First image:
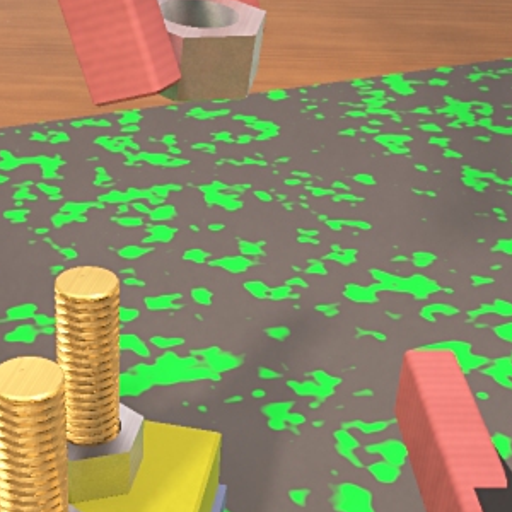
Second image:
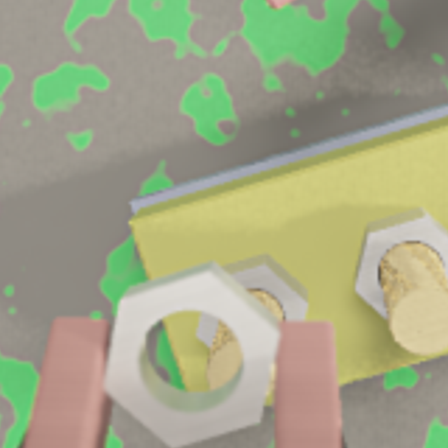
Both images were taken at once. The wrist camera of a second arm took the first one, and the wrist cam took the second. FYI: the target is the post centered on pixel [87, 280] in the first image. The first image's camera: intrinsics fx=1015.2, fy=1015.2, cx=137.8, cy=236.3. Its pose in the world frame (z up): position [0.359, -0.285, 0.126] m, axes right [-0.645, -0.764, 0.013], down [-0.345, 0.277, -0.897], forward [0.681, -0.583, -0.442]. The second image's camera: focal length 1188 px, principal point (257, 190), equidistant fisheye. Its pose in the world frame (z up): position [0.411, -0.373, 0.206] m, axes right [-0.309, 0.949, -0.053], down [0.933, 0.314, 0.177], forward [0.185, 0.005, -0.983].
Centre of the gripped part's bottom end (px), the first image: (190, 76)
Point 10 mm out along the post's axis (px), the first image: (86, 220)
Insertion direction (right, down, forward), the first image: [-0.01, 0.90, 0.44]
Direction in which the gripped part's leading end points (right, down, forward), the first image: [-0.08, 0.85, 0.53]
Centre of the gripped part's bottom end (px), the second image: (195, 344)
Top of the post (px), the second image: (240, 374)
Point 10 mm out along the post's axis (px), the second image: (235, 400)
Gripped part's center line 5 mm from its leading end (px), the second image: (192, 354)
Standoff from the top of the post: 0.0336 m
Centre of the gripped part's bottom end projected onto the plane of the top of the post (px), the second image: (221, 268)
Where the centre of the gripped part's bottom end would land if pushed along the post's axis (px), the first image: (182, 300)
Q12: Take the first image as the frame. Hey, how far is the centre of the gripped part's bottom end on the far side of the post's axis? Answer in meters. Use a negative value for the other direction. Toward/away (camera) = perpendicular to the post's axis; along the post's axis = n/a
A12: -0.0057
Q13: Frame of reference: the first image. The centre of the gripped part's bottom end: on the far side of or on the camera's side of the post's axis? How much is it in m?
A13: Camera's side, 0.0057 m
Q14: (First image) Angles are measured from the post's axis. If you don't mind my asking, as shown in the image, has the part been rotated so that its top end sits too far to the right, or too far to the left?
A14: Its top end sits 3.7° too far to the right.
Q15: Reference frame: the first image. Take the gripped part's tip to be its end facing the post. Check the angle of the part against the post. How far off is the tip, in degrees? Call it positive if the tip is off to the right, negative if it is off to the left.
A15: -3.7°
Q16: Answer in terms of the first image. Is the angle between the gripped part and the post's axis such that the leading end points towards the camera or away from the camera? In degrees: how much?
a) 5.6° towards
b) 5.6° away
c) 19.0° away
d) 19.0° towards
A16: b
